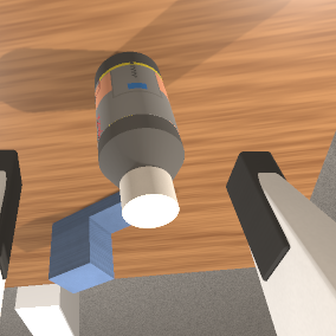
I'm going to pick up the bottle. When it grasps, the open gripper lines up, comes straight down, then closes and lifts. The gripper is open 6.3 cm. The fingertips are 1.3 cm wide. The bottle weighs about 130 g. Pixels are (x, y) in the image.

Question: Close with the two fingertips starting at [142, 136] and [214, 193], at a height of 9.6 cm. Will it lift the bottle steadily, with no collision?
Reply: No
